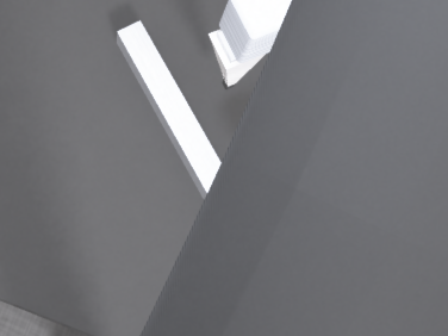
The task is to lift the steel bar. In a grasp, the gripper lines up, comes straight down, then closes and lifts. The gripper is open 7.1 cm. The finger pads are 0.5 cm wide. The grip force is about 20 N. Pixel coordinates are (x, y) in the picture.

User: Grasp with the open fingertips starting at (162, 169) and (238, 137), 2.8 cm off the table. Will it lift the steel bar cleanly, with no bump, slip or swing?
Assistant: No
